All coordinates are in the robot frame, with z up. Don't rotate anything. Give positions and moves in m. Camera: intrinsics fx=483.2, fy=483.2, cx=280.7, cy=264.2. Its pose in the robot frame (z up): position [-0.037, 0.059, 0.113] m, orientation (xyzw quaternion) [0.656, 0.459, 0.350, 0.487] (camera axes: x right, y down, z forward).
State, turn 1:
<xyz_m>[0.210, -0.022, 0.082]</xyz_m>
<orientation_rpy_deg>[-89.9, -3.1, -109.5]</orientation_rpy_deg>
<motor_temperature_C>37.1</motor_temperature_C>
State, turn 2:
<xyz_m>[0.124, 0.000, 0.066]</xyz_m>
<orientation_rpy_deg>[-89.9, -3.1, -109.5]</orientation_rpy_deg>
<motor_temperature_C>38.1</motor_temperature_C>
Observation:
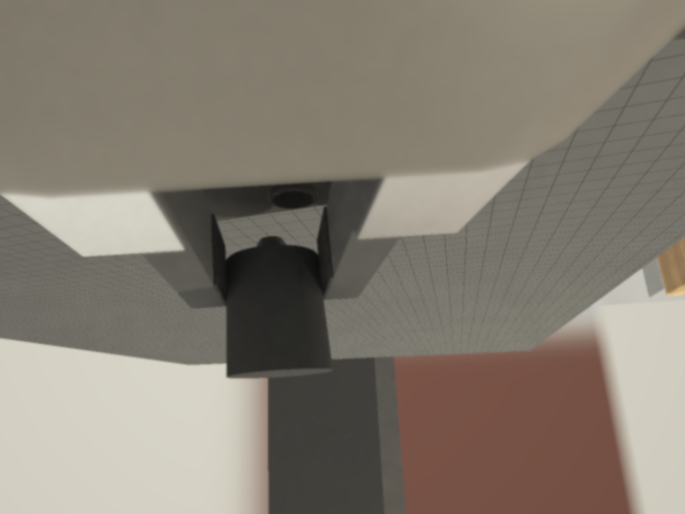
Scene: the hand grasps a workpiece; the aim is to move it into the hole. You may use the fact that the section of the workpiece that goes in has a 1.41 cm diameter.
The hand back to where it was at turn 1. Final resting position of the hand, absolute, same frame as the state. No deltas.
[0.210, -0.022, 0.082]
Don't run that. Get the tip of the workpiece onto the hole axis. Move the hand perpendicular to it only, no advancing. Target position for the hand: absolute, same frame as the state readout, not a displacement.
[0.114, 0.012, 0.066]
